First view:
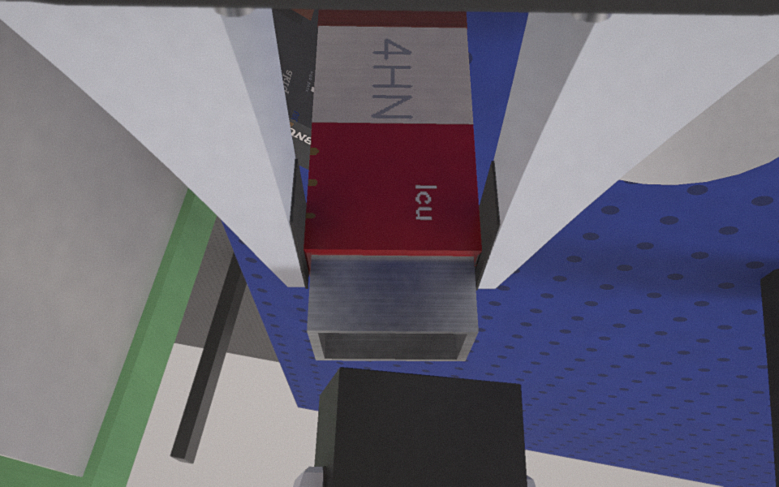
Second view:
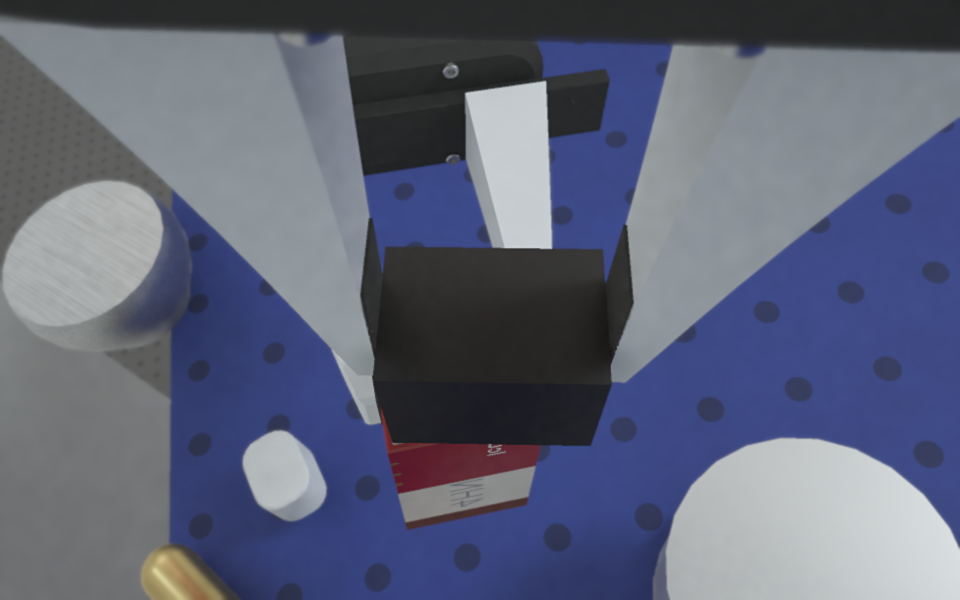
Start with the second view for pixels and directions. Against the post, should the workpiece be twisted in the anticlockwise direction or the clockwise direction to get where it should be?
anticlockwise
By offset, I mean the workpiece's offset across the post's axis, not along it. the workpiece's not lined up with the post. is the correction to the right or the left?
to the left
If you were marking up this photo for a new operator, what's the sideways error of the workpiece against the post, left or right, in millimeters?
Right, 8.0 mm
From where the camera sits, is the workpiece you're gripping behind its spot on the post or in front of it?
In front
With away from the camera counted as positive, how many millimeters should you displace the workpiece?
9.1 mm
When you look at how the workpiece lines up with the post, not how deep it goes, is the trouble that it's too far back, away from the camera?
No
